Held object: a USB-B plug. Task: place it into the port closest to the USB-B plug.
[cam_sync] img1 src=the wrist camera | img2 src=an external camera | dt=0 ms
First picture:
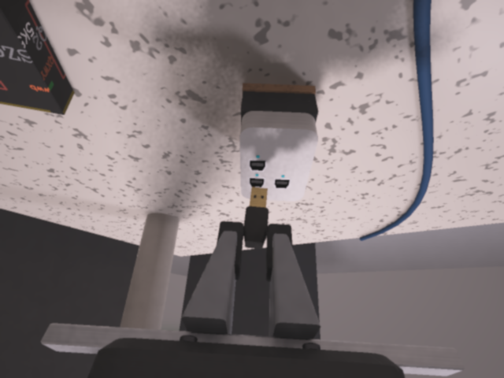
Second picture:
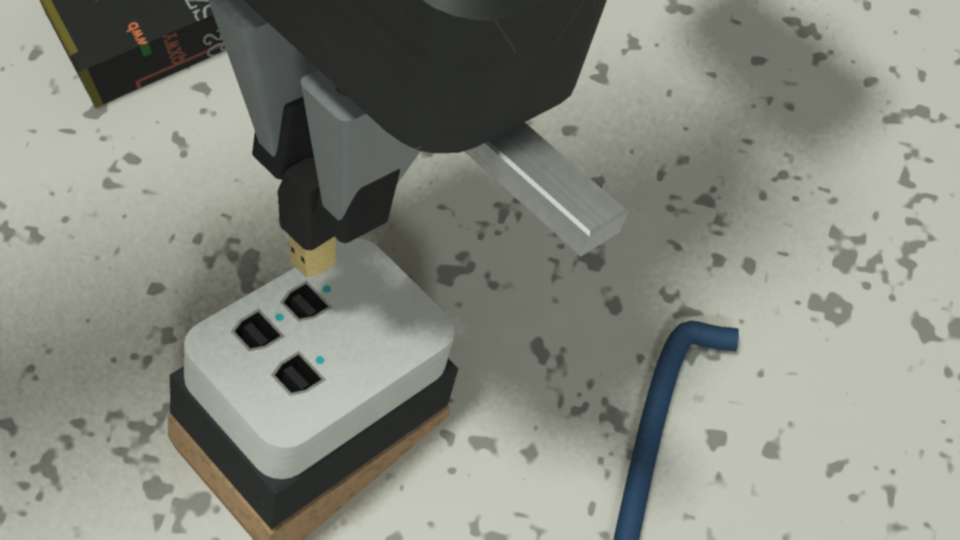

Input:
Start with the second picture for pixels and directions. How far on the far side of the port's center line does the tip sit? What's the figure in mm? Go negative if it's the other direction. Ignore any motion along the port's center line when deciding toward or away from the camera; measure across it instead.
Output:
-1.8
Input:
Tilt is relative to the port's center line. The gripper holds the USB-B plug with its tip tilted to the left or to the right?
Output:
The tip is tilted to the right.
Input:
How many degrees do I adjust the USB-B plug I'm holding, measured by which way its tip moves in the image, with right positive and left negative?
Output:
-5°
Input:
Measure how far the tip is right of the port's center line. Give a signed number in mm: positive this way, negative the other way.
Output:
+0.4
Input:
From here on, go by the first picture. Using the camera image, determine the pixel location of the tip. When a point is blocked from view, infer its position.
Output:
(259,191)
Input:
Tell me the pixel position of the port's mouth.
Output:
(257,165)
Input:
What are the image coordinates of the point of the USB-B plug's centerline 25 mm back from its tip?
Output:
(254,236)
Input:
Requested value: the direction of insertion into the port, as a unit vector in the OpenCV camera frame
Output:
[0.05, -0.76, 0.65]
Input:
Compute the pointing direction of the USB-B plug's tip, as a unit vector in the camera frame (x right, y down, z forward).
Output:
[0.10, -0.81, 0.58]
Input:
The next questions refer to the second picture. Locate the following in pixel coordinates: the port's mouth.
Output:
(304,302)
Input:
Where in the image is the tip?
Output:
(311,262)
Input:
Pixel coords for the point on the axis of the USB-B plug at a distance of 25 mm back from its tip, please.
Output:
(309,188)
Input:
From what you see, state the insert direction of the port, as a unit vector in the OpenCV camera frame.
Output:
[-0.18, 0.61, 0.77]
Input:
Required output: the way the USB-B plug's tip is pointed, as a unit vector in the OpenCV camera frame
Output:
[-0.08, 0.61, 0.79]
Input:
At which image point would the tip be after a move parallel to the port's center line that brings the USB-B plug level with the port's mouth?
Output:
(305,309)
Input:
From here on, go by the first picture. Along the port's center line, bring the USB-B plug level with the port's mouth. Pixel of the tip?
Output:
(260,166)
